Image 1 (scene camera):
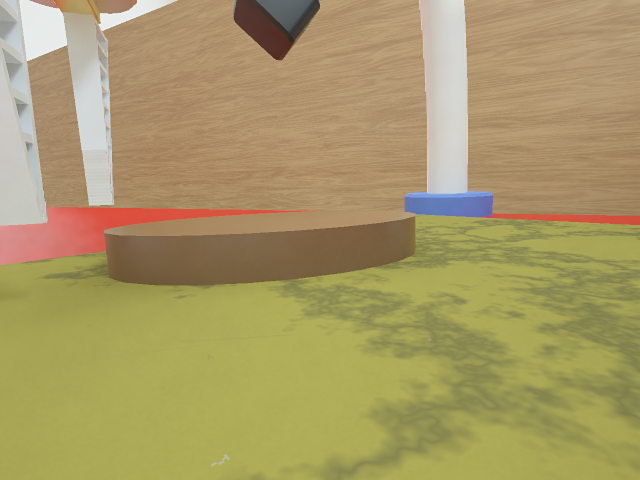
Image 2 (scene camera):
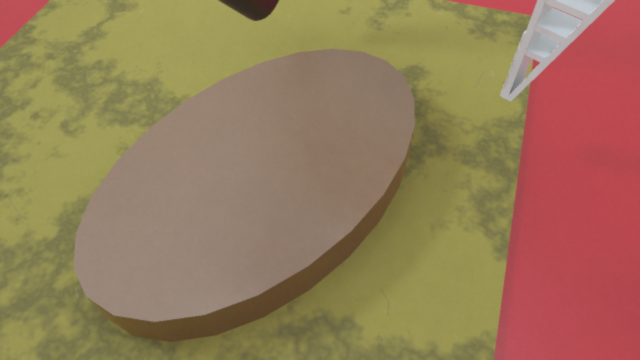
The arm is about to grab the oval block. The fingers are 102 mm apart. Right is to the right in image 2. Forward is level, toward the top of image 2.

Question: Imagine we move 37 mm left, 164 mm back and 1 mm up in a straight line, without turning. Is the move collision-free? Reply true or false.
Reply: true
